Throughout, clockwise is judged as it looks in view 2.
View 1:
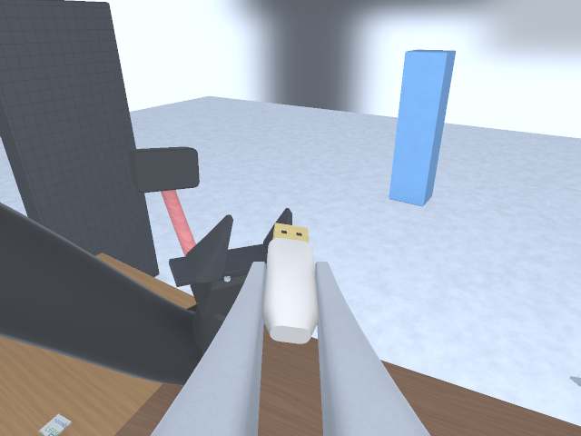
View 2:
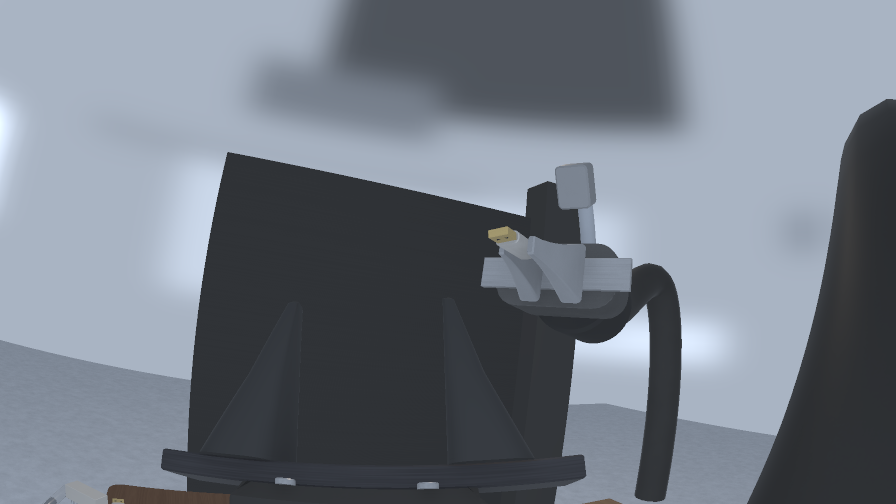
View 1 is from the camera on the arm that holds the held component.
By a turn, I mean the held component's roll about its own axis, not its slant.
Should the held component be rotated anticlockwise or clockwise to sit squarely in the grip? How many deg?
Clockwise, 10°
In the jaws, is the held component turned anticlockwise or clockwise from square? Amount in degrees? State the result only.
Anticlockwise, 10°
